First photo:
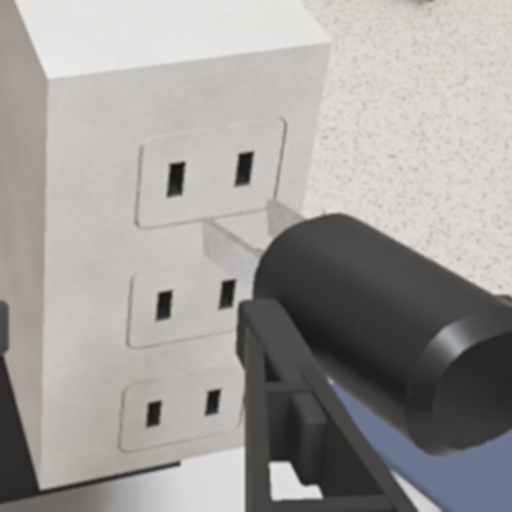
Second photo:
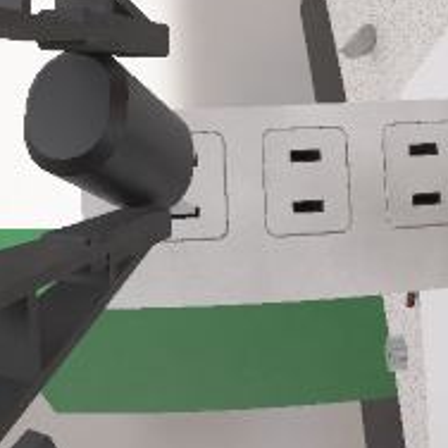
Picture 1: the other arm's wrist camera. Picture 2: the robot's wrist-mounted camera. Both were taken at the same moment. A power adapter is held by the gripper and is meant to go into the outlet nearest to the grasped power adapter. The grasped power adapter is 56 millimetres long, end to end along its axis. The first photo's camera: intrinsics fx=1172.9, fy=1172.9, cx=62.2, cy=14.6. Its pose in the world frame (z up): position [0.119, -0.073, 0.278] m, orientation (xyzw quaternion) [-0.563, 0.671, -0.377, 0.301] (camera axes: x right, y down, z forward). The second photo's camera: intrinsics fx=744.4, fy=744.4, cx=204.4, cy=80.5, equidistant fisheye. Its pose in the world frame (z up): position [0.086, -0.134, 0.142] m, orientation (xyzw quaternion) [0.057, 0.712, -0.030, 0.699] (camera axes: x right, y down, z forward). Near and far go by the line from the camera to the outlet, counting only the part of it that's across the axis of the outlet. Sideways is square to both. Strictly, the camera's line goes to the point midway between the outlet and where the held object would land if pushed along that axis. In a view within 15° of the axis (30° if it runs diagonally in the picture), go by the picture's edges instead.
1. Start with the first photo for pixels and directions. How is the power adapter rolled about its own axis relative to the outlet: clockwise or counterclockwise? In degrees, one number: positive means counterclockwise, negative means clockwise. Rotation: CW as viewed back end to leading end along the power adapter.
0
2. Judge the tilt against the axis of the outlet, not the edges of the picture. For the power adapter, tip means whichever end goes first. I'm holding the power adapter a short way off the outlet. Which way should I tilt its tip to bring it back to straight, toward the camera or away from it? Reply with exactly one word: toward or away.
toward
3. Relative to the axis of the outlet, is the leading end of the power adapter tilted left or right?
left
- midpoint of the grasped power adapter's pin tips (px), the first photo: (237, 225)
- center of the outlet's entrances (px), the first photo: (210, 174)
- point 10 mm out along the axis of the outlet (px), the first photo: (231, 212)
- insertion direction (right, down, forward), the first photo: [-0.25, -0.52, 0.82]
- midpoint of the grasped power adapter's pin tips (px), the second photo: (182, 184)
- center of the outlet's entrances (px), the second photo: (182, 186)
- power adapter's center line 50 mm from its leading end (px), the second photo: (85, 117)
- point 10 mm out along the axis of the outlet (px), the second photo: (181, 184)
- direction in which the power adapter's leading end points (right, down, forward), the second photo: [0.30, 0.35, 0.89]
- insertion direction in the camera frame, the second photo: [-0.01, 0.18, 0.98]
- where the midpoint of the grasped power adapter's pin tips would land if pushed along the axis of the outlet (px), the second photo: (183, 186)
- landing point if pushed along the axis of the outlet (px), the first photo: (210, 175)
